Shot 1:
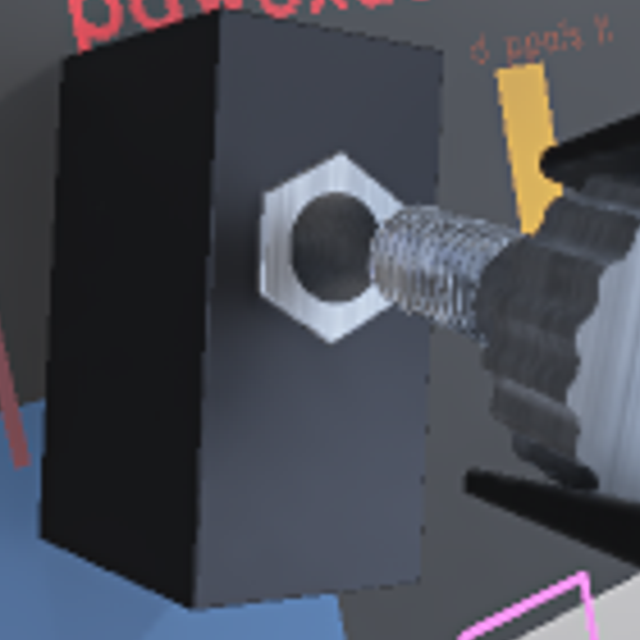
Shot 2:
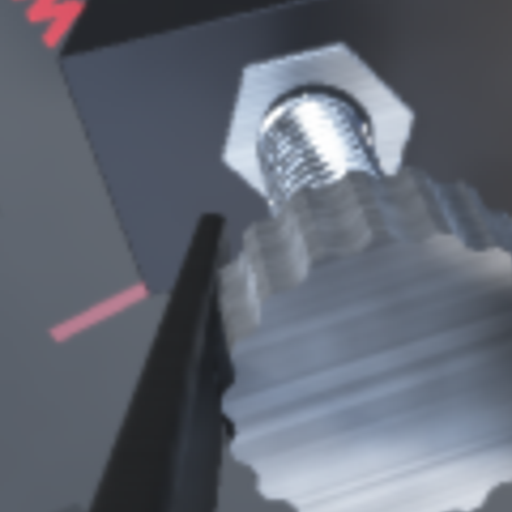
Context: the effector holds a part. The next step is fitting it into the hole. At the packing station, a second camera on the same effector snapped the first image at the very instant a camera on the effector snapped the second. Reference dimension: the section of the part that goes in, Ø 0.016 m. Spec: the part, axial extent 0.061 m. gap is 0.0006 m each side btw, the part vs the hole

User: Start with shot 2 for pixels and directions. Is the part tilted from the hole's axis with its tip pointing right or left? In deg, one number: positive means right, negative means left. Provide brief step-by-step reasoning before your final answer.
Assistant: Tip at (310, 145)
50 mm back along its center line: (380, 335)
If it were straight, that would be at (289, 332)
The difference has a component of 91.1 px right
At about 8.93 px/mm, that's 91.1 / 8.93 = 10.2 mm
Its back end leans asin(10.2 / 50) = 12° that way, so its tip points left
Answer: -12
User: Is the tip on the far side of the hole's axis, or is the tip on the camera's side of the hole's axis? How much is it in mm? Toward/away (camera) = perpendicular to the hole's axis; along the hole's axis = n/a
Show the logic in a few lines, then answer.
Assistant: Shot 2: tip at (310, 145), hole at (317, 137)
Shot 1: tip at (412, 255), hole at (337, 247)
Let g be the gap along the axis, d the offset away from shot 2's camera, and s the offset to the right in shot 2
s ≈ -0.8 mm
In shot 2 it looks 1.1 mm out along the axis: 0.41 g + 0.91 d = 1.1
In shot 1 it looks 11.0 mm out along the axis: 0.55 g - 0.76 d - 0.36 s = 11.0
Solving: g = 13.0 mm, d = -4.7 mm
Answer: Camera's side, 4.7 mm
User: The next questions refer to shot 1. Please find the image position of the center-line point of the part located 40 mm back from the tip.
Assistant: (583, 317)
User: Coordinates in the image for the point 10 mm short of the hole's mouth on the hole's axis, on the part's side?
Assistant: (374, 247)
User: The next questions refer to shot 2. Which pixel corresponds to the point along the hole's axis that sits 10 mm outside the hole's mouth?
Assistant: (314, 167)
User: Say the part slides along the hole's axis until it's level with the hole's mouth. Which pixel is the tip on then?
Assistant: (314, 107)
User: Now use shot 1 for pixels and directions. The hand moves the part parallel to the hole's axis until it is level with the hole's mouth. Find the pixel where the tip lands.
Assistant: (362, 255)
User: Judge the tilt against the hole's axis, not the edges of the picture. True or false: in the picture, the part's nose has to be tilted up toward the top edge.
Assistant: False
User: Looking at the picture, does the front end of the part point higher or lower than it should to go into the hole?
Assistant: higher
